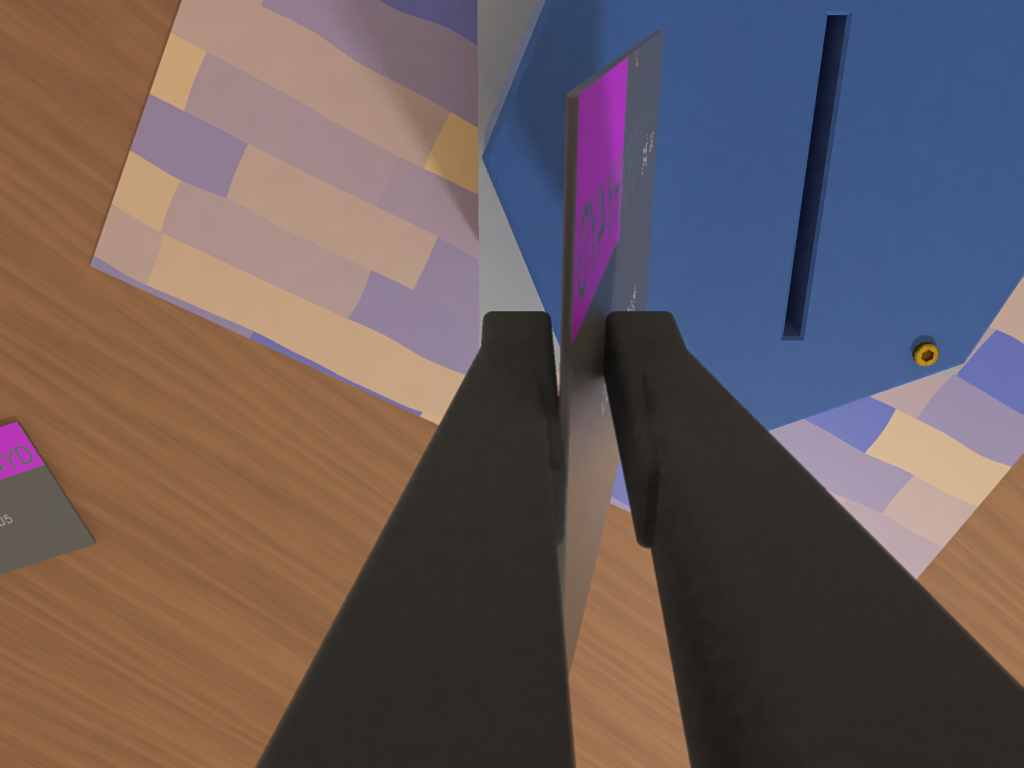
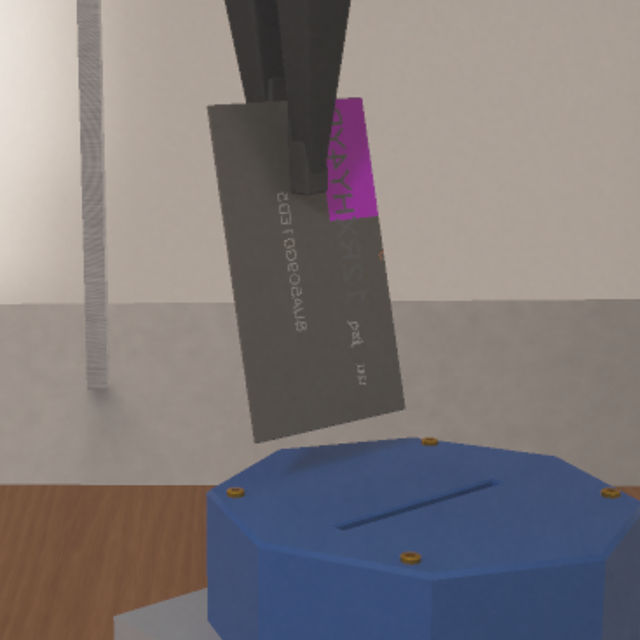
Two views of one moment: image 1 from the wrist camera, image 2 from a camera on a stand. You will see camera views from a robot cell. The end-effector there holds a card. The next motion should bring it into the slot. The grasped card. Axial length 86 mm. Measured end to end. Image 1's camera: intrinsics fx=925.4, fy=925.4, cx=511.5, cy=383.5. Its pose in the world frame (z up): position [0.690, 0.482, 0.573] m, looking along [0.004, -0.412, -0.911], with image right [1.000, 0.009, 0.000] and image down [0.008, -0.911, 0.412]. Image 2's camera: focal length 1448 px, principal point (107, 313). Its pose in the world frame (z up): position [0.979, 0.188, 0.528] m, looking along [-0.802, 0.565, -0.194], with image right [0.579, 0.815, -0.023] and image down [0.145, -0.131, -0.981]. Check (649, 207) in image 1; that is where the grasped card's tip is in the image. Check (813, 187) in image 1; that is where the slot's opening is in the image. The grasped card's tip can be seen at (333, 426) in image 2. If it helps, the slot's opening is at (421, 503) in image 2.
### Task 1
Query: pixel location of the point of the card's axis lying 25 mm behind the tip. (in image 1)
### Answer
(635, 247)
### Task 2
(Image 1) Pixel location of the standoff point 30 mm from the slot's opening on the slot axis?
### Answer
(874, 232)
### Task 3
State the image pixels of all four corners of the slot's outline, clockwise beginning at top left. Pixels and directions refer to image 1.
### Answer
(828, 15), (848, 15), (801, 337), (783, 337)
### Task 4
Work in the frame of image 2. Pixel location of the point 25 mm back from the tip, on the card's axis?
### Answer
(319, 331)
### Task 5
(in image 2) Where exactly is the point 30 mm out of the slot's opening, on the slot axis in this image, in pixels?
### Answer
(423, 385)
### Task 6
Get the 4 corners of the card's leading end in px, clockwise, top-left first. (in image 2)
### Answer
(258, 443), (399, 410), (402, 410), (260, 443)
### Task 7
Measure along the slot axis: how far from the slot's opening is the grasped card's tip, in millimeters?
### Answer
13.3 mm
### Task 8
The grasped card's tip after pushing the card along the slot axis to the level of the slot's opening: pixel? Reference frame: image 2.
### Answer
(332, 474)
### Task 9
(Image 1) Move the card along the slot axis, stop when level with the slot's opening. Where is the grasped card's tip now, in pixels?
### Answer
(639, 189)
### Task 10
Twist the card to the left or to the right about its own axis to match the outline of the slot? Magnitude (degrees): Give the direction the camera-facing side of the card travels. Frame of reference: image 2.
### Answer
0.5 deg left
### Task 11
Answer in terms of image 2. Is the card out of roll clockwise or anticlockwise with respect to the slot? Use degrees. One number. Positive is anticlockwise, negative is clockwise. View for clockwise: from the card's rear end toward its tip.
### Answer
0.5
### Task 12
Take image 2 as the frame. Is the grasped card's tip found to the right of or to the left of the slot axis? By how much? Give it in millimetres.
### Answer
22.3 mm left
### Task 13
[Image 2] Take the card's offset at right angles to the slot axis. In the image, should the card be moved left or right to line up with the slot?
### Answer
Right
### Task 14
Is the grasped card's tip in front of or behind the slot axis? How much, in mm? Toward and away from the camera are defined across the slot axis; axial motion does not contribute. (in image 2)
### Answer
20.9 mm behind
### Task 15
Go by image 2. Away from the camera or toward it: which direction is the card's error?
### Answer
Away from the camera.
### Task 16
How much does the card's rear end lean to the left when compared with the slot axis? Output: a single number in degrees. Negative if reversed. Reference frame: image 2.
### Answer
8.5
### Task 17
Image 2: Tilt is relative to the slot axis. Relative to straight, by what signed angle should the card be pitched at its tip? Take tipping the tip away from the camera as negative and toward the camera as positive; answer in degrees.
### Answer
-9.0°
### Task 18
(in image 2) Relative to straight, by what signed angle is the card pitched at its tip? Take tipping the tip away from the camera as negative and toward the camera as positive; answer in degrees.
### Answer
+9.0°
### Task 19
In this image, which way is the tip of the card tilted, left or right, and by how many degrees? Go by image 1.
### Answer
Right, 12.4 degrees
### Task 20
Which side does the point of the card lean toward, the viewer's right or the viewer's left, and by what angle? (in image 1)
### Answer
The viewer's right, 12.4°
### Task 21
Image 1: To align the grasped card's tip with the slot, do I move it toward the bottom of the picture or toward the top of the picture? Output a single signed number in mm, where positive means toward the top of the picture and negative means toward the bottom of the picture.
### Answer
0.2
